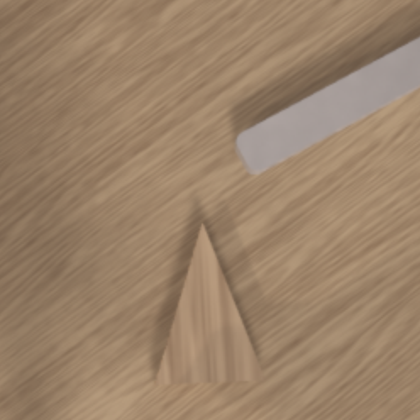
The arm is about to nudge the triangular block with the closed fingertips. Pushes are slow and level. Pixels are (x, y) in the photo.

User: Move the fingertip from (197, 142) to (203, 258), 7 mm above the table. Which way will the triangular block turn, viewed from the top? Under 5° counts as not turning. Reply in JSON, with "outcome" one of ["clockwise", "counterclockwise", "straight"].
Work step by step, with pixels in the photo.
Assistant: In the photo, it goes mostly down.
The center of mass is at (206, 329).
The push's line passes through the center of mass.
Pushing down, through the center of mass, slides it with almost no turn.
Answer: {"outcome": "straight"}
